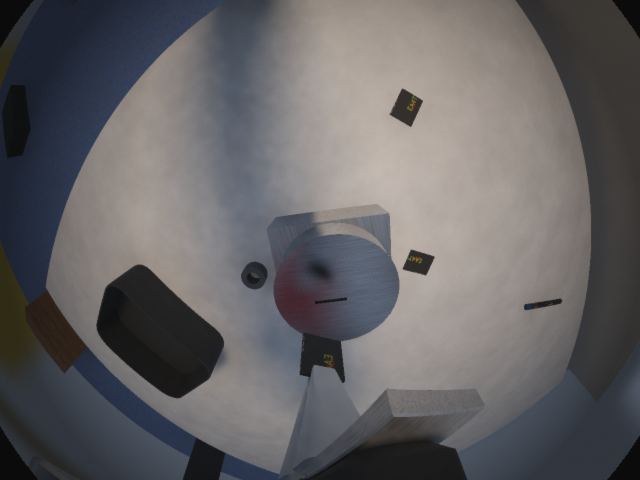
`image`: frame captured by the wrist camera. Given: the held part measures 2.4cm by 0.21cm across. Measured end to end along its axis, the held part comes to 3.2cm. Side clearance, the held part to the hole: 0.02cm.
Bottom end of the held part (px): (322, 337)
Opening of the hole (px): (330, 300)
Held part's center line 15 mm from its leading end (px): (322, 355)
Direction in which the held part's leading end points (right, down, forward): [-0.01, -0.32, 0.95]
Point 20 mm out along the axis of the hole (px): (332, 316)
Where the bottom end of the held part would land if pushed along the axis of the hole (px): (321, 302)
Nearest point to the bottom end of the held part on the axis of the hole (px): (333, 336)
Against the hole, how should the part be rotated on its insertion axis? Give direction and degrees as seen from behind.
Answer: Anticlockwise 27°
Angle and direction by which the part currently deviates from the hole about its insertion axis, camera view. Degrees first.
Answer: 27° clockwise
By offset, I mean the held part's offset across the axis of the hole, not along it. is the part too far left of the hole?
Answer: yes
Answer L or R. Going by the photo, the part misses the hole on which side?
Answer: L
